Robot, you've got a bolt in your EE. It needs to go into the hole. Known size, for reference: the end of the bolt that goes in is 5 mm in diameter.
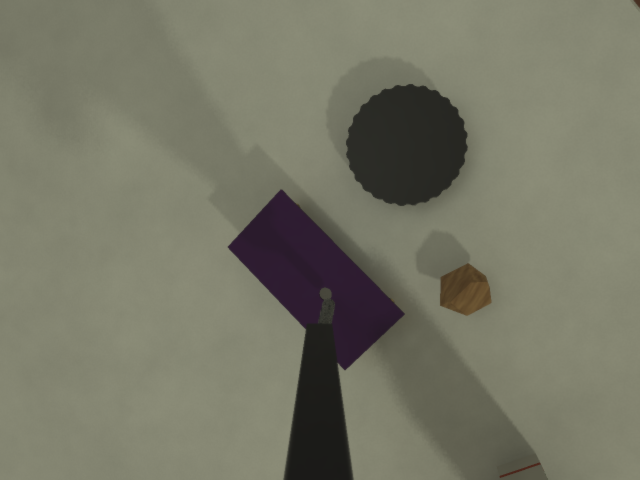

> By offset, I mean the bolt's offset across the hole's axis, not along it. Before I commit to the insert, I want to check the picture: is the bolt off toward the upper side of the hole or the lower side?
It's off toward the lower side in the picture.

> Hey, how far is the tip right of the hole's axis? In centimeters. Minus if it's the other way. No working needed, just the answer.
0.3

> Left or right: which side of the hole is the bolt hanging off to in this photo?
right

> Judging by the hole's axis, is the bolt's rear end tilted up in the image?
no

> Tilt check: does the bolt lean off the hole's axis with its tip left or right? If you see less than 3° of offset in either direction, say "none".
left

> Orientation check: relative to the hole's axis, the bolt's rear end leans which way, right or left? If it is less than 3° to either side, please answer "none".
right
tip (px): (328, 303)
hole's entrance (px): (325, 294)
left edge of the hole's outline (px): (318, 293)
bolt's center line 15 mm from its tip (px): (325, 321)
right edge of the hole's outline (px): (331, 294)
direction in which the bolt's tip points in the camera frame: [0.11, -0.30, 0.95]

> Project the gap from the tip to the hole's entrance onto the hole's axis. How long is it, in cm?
Unclear from nearly end-on: about 0 to 2.1 cm. A look from the side would help.
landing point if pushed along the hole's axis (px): (332, 300)
